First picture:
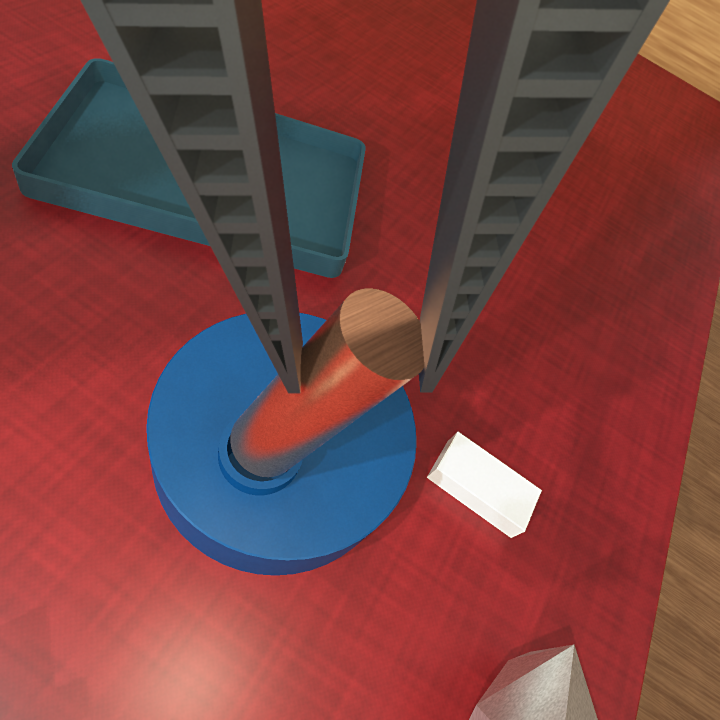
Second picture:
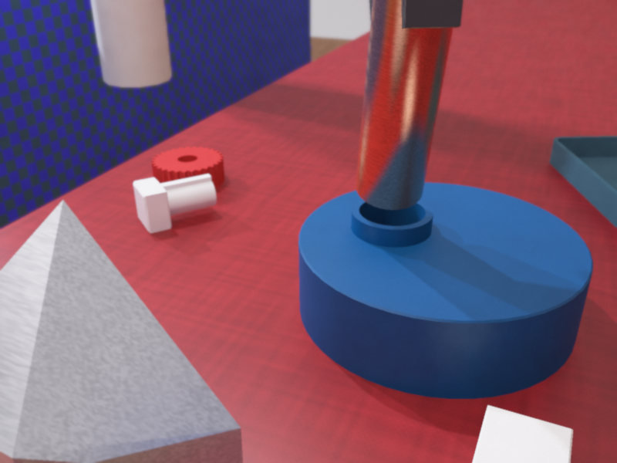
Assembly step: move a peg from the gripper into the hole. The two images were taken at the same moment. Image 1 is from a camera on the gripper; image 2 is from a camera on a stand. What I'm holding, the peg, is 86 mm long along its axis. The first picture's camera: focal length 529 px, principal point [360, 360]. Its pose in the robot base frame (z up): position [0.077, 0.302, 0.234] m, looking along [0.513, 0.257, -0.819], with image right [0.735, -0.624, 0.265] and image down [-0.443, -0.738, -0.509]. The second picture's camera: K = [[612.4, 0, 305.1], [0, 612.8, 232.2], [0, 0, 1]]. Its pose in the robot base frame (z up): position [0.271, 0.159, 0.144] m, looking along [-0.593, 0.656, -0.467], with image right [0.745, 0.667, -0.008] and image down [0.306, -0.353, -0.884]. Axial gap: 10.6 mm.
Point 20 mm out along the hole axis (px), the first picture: [268, 427]
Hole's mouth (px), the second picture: [392, 210]

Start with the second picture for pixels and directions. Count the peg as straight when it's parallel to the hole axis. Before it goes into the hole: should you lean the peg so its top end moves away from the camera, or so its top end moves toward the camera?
away

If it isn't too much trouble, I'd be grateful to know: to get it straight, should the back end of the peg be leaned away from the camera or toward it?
Away
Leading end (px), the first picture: [265, 441]
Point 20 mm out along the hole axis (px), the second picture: [395, 166]
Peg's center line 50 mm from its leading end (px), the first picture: [324, 388]
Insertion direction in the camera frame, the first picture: [-0.27, 0.51, 0.82]
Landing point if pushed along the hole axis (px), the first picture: [262, 452]
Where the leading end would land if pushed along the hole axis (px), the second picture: [387, 211]

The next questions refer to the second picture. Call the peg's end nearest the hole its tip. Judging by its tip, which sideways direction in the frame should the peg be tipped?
Right

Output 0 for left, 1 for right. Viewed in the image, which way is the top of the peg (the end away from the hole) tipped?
1
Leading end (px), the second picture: [389, 188]
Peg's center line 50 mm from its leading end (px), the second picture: [404, 78]
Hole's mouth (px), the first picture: [262, 447]

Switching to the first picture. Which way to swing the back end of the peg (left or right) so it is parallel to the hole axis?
Left
